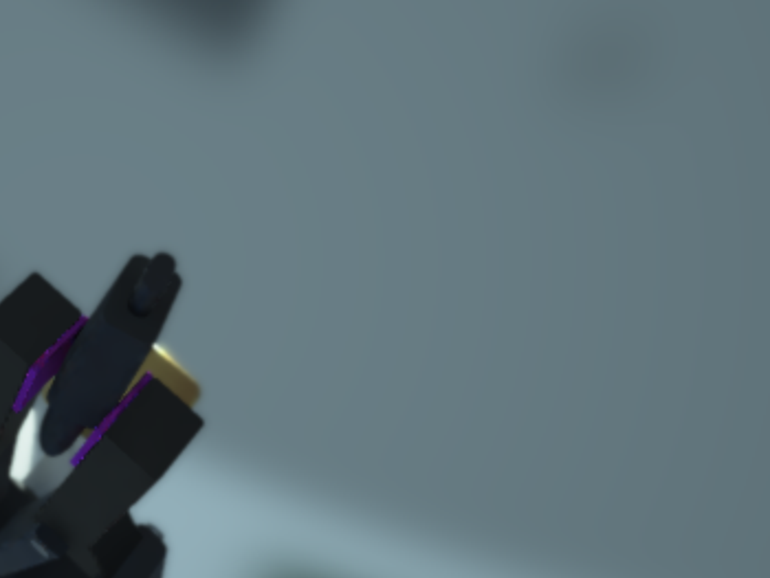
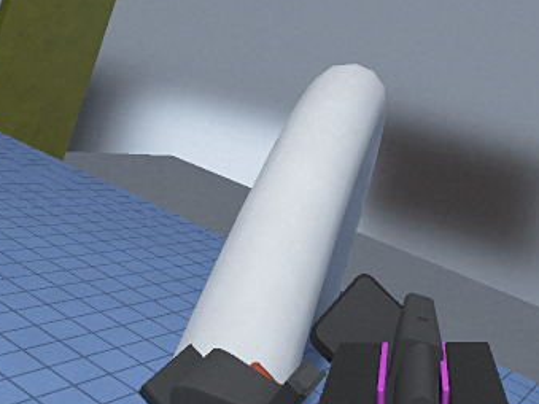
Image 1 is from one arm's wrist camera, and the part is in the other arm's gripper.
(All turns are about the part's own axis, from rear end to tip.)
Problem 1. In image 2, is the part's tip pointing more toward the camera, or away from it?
away
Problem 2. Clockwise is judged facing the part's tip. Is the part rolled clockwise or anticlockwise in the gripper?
anticlockwise
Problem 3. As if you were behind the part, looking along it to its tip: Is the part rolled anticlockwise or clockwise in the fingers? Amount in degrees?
16 degrees clockwise
